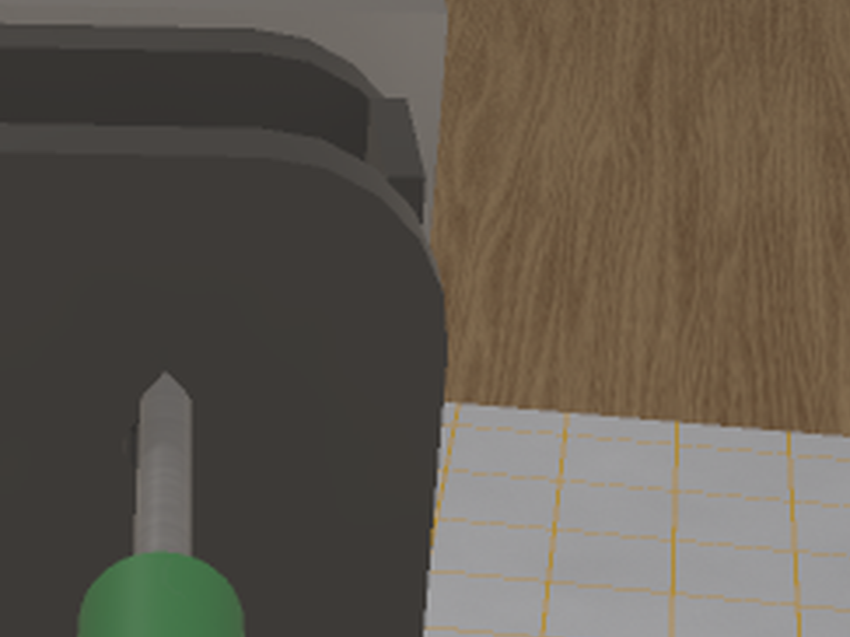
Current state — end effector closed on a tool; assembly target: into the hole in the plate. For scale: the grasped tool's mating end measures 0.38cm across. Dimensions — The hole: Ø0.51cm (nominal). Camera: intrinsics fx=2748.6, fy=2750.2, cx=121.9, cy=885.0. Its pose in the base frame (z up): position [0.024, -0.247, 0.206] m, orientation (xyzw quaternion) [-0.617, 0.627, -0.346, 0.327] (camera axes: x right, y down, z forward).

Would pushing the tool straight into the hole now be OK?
No. Move the tool 0.7 mm to the left and 6.3 mm away from the viewer. Then guide it straight in.

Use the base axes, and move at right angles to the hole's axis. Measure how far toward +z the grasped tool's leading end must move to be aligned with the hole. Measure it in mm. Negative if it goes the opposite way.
-6.3

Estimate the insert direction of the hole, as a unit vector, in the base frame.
[1.00, -0.04, 0.00]

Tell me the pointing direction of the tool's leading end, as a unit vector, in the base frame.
[1.00, -0.05, 0.01]
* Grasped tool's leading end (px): x=166, y=376
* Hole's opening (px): x=157, y=446
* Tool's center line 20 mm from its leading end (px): x=163, y=491
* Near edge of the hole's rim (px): x=157, y=415
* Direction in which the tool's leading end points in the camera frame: [0.02, -0.56, 0.83]
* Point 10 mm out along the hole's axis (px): x=157, y=501
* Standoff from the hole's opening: 1.2 mm
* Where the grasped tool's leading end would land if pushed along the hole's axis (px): x=166, y=370
